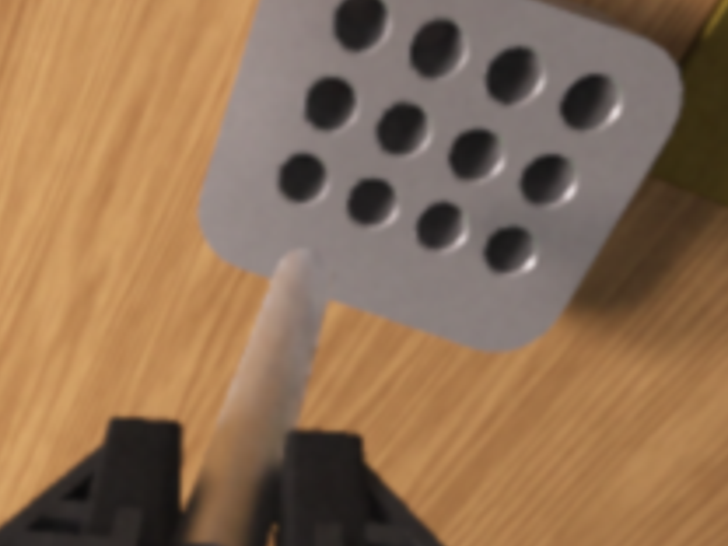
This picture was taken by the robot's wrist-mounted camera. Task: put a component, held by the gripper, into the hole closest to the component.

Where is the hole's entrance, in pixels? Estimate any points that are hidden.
[302, 179]
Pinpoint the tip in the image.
[304, 276]
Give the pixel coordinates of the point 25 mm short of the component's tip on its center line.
[281, 350]
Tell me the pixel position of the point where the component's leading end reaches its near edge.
[308, 248]
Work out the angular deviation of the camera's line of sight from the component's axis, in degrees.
22°
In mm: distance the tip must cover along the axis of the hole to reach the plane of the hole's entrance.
37.3 mm
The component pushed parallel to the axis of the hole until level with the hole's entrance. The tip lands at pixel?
[314, 199]
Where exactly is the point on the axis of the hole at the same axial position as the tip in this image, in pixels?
[290, 252]
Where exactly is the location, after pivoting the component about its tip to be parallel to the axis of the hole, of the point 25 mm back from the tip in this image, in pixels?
[295, 351]
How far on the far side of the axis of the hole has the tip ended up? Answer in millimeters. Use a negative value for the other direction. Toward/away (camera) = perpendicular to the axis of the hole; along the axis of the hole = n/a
3.4
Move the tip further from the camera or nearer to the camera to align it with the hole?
nearer
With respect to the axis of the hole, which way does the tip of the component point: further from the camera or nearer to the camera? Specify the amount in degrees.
0°
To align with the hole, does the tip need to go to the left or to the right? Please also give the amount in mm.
left, 2.7 mm
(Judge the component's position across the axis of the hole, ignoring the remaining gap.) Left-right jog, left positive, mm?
2.7 mm
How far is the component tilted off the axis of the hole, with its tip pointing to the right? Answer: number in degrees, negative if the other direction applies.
4
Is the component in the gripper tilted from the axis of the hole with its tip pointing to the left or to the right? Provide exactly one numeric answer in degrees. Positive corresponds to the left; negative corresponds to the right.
-4
